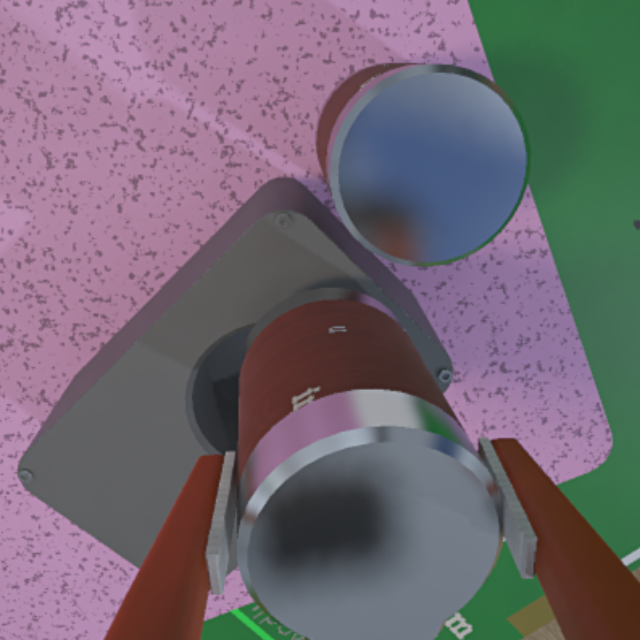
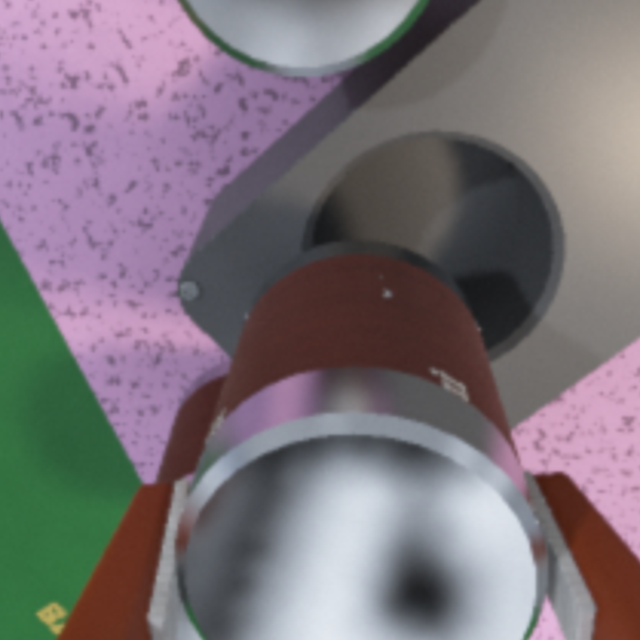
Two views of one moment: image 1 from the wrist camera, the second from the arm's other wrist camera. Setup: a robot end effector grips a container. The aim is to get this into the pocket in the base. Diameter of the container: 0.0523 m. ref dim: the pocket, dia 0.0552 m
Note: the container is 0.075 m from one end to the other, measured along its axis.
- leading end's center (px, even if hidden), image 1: [326, 366]
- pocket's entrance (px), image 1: [276, 404]
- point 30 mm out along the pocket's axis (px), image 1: [275, 460]
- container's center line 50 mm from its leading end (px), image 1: [353, 469]
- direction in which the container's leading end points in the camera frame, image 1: [-0.09, -0.33, 0.94]
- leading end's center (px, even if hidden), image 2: [359, 347]
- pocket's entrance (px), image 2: [431, 260]
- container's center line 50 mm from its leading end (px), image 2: [357, 480]
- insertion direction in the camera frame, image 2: [0.04, -0.33, 0.94]
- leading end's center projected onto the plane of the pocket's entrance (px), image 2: [357, 330]
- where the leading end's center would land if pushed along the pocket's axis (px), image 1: [324, 352]
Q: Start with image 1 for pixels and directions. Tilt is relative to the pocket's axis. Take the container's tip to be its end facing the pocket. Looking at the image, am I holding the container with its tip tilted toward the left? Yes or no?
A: Yes
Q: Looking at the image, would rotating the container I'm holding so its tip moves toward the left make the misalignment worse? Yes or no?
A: Yes
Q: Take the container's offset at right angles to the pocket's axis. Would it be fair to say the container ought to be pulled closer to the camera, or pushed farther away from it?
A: pushed
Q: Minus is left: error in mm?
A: 16.4 mm
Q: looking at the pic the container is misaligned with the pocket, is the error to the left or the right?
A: to the right
